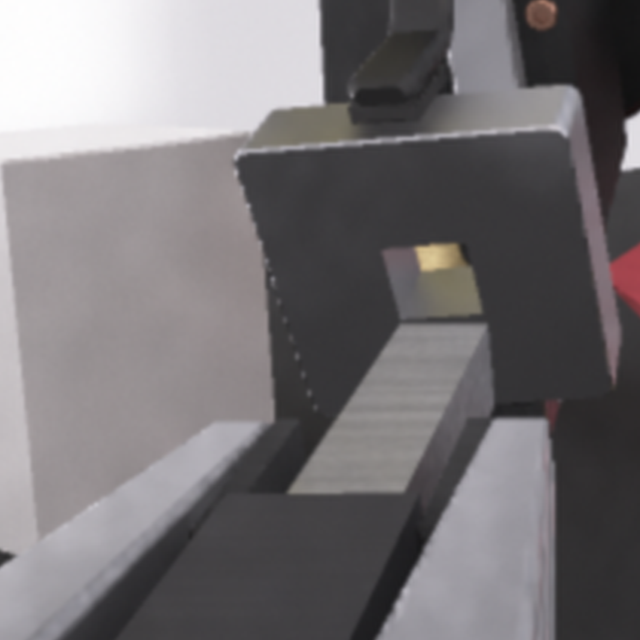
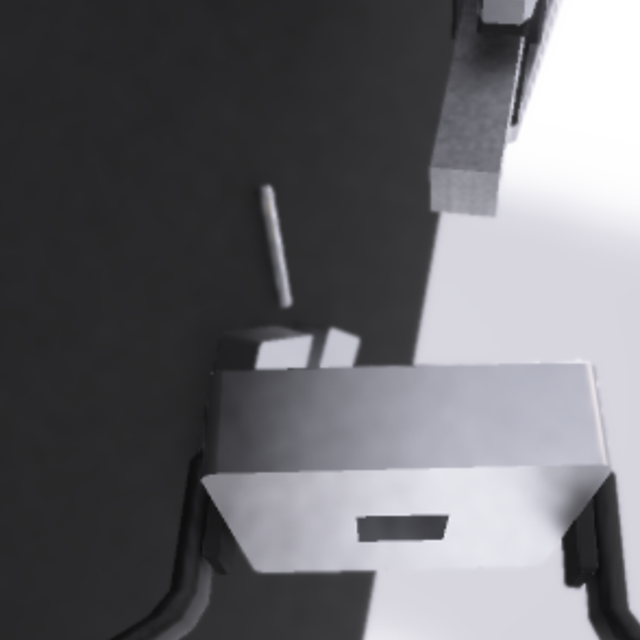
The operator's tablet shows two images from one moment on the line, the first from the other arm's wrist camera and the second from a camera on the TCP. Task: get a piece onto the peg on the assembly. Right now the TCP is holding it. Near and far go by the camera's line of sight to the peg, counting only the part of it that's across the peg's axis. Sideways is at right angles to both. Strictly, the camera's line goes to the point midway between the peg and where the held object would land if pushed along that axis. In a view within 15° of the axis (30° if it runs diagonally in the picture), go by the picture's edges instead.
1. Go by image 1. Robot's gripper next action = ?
Swing the piece's tail end 7 deg right and 11 deg farther from the camera, pivoting on its leading end. Roll it 4 deg counterclockwise, as seen from its tail end. Move the piece 6 mm right and 8 mm closer to the camera. Then push it straight on.

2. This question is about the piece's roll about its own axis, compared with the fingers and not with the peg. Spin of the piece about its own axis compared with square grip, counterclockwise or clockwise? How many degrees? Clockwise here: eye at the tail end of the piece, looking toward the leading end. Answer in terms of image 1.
clockwise, 1 deg

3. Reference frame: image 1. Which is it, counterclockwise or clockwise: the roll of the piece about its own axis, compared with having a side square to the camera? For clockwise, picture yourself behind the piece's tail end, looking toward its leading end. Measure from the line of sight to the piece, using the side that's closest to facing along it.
clockwise
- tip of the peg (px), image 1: x=447, y=365
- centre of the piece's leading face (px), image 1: x=432, y=282
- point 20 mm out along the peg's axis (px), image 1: x=487, y=289
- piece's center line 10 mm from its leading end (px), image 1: x=449, y=239
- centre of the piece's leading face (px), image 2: x=398, y=439
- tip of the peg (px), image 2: x=463, y=193
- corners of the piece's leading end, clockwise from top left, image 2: x=205, y=369, x=599, y=358, x=532, y=489, x=258, y=495
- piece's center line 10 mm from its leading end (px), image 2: x=401, y=516
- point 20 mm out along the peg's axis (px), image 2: x=439, y=325
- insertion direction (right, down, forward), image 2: [0.20, -0.90, 0.40]
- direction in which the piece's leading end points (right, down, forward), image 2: [-0.02, -0.90, 0.43]
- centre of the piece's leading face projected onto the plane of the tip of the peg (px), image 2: x=437, y=234
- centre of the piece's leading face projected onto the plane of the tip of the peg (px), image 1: x=356, y=397

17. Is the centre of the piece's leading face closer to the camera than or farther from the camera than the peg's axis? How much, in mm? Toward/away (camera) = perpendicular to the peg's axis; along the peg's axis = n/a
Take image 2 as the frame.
farther, 10 mm

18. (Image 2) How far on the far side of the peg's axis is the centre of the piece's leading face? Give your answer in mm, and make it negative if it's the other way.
10
